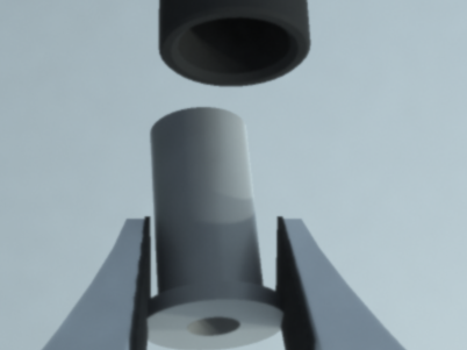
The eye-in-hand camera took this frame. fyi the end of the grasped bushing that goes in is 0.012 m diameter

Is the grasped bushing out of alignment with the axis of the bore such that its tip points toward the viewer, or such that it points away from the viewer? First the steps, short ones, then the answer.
If it were straight, the grasped bushing would be seen about 64° from end-on
It's seen about 60° from end-on
Its back end leans 64 - 60 = 4° toward the viewer, so its tip points away from the viewer
Final answer: Away

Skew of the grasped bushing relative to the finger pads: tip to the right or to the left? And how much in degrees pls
Left, 4°

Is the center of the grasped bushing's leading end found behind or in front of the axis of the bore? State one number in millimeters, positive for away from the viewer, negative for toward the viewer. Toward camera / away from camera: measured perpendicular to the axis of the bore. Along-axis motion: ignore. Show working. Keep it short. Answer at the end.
Tip at [198, 132], bore at [234, 51]
Gap along the axis ≈ 1.6 mm
Pushed straight in, it lands at [197, 121]
Its miss has a component of 68.4 px away from the viewer
Scale that way ≈ 4.12 px/mm
Offset = 68.4 / 4.12 = 16.6 mm
Final answer: 16.6
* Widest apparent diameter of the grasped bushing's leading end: 96 px
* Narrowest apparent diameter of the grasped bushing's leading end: 49 px
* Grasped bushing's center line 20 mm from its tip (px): [210, 285]
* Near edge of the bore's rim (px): [234, 21]
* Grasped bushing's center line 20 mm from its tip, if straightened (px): [200, 290]
